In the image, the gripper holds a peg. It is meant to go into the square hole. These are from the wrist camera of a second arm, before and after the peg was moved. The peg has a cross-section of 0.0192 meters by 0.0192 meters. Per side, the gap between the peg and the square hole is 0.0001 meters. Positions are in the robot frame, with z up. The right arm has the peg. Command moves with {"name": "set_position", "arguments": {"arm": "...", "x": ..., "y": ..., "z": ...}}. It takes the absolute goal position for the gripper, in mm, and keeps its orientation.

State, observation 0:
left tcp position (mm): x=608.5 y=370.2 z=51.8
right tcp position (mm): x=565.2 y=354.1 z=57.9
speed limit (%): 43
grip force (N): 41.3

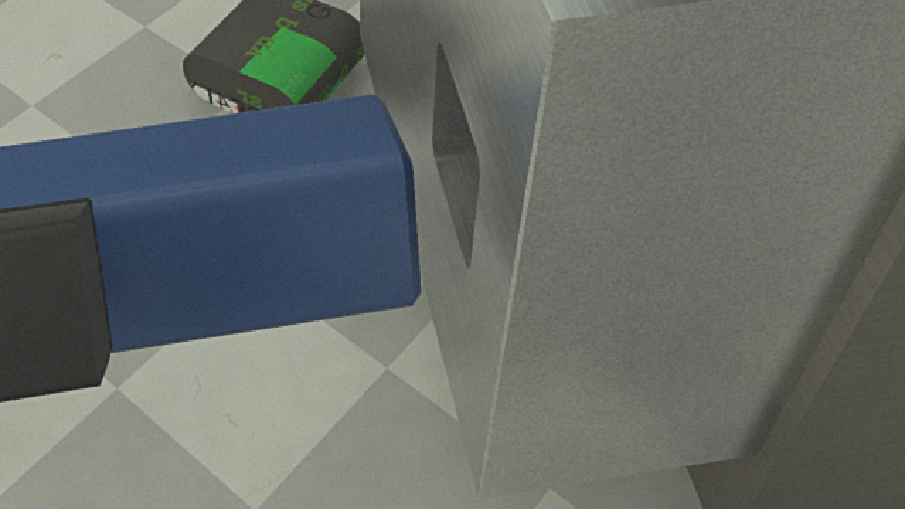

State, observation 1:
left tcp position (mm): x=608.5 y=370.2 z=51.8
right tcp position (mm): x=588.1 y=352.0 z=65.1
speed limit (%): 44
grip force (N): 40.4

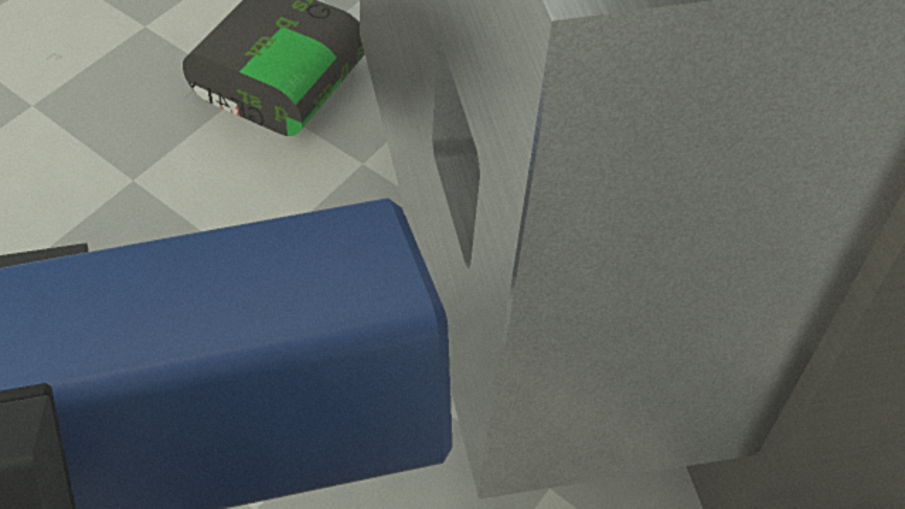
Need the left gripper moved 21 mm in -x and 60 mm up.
{"name": "set_position", "arguments": {"arm": "left", "x": 587.5, "y": 370.2, "z": 111.8}}
